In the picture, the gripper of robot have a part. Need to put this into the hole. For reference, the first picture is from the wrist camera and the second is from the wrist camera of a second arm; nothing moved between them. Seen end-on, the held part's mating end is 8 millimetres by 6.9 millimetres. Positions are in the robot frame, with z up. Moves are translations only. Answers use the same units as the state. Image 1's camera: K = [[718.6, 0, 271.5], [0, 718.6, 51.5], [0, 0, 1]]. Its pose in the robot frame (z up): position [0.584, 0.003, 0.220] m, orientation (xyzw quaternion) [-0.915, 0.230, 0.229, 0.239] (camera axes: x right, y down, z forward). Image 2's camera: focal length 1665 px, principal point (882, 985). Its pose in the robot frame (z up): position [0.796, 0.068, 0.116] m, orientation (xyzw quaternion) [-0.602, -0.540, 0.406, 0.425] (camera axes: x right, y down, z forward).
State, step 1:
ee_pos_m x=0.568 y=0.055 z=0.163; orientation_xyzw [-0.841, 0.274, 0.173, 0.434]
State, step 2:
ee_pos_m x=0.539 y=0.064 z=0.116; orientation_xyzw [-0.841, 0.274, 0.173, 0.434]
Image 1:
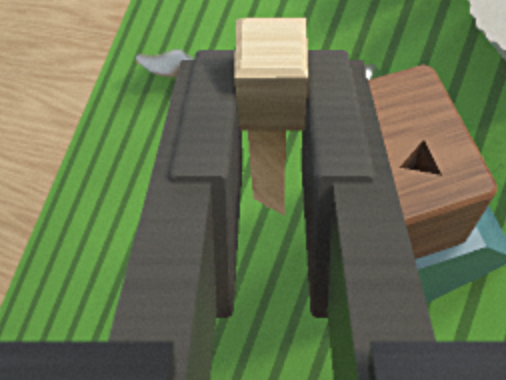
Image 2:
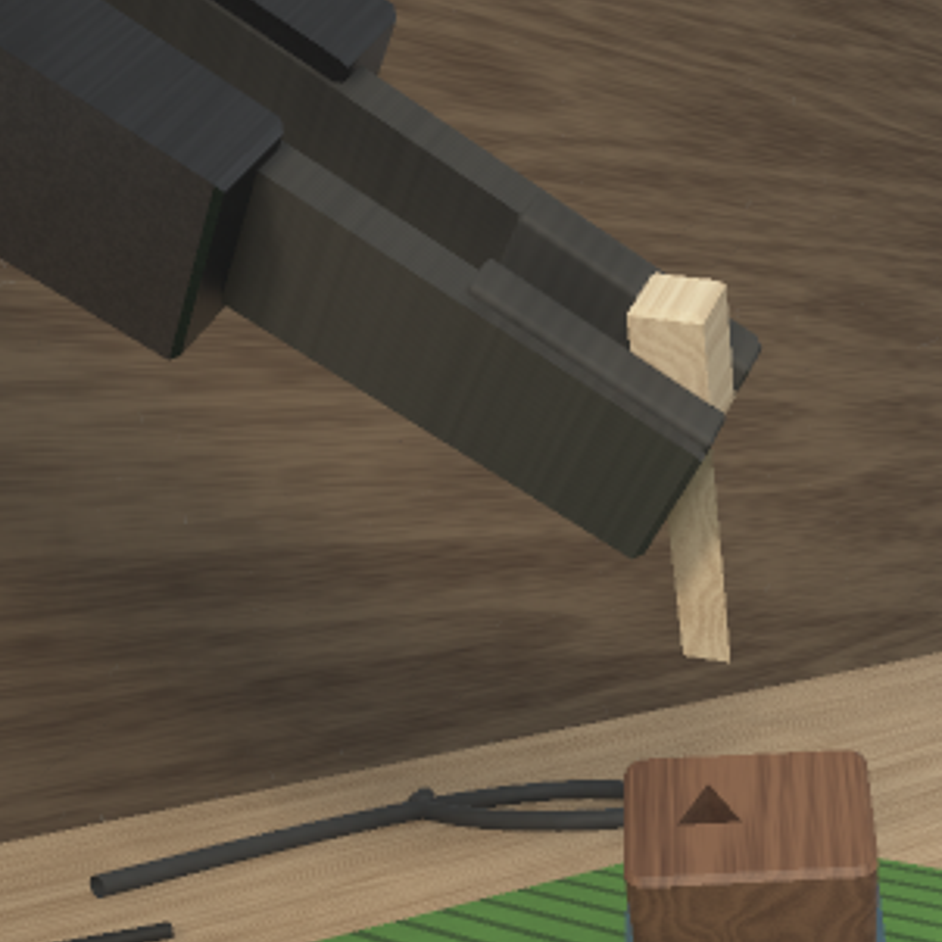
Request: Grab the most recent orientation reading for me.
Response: [-0.841, 0.274, 0.173, 0.434]

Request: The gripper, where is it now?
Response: x=0.539 y=0.064 z=0.116

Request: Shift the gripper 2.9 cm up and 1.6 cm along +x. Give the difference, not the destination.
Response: x=0.016 y=0.000 z=0.029
